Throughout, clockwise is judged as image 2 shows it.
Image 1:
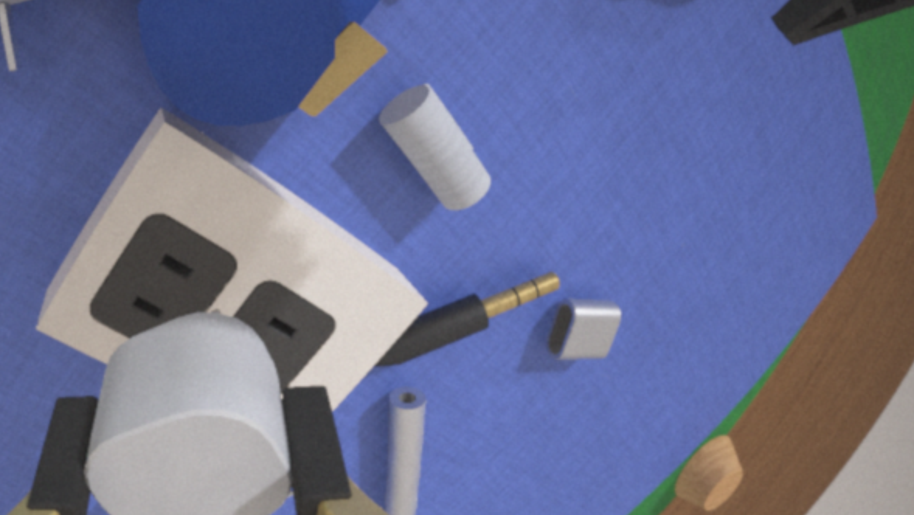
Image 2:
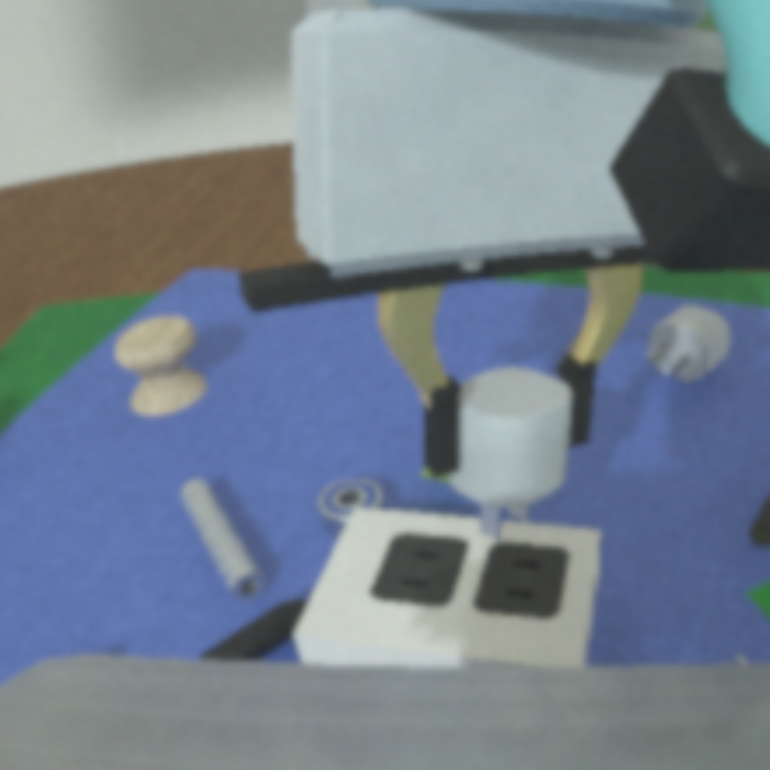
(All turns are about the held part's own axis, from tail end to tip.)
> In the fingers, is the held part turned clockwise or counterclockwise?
Counterclockwise
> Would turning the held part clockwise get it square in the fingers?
Yes
